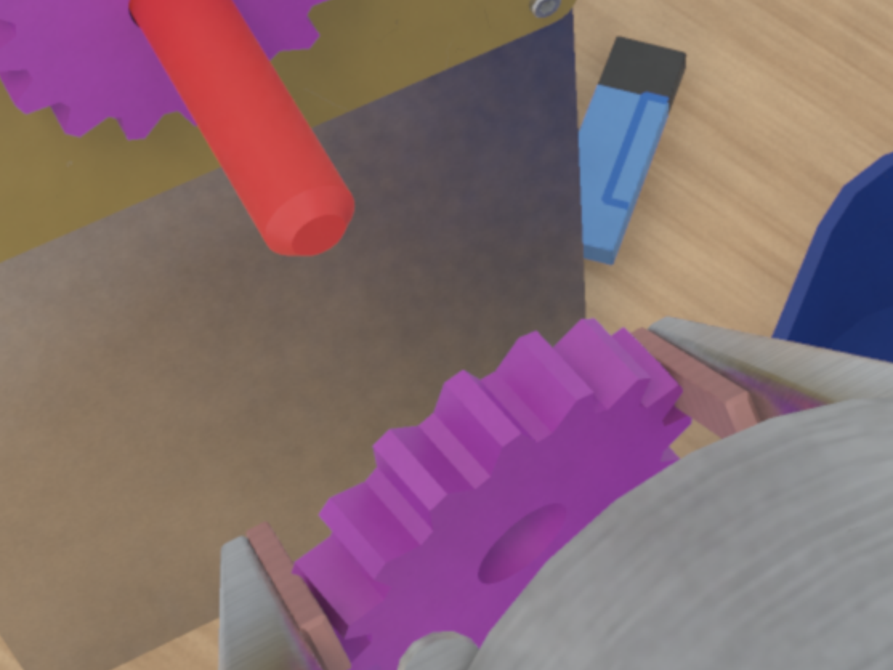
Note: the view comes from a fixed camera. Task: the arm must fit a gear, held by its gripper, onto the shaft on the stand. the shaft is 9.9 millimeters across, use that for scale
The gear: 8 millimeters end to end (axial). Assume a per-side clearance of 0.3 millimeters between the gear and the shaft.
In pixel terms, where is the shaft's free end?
(318, 235)

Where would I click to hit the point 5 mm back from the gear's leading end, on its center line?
(502, 521)

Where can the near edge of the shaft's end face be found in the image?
(309, 220)

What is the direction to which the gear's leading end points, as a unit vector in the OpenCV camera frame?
[-0.65, -0.71, 0.29]

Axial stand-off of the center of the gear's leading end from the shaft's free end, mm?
33.2 mm

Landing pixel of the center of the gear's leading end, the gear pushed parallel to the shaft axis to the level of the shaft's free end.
(317, 230)

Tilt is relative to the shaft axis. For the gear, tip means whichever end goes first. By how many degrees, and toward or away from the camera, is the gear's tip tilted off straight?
4 degrees, toward the camera.

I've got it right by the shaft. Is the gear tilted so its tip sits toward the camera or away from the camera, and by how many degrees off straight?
Tip toward the camera, 4°

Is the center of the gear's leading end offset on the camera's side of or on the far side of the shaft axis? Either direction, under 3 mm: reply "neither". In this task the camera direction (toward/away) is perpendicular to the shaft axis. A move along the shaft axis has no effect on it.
neither

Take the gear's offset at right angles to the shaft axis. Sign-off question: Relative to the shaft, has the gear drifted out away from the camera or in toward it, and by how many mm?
In toward the camera, 0.8 mm
